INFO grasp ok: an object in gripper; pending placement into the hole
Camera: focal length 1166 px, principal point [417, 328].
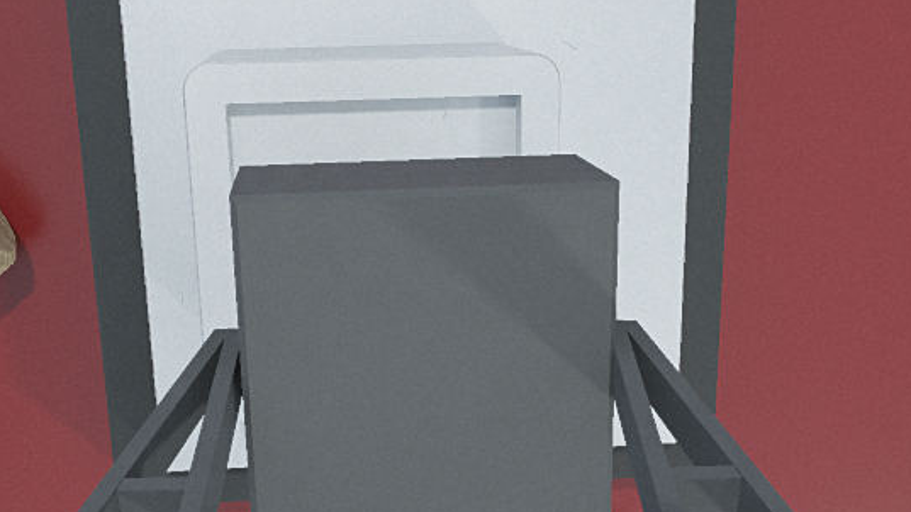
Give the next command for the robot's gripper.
It's lined up and straight, so push it straight in.
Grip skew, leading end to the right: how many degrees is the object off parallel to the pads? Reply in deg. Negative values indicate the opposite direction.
-5
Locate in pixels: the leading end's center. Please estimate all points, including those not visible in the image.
[412, 319]
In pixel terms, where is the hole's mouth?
[379, 244]
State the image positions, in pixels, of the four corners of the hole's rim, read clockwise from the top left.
[224, 103], [521, 94], [520, 373], [244, 387]
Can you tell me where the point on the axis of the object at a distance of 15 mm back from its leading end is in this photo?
[424, 354]
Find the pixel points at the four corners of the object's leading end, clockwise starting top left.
[247, 171], [567, 159], [563, 454], [266, 471]
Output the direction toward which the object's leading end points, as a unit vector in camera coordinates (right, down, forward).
[-0.09, -0.28, 0.96]
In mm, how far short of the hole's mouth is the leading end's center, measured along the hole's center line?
Unclear from nearly end-on: about 26 to 47 mm. A look from the side would settle it.
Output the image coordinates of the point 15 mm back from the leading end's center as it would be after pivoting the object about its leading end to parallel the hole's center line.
[424, 354]
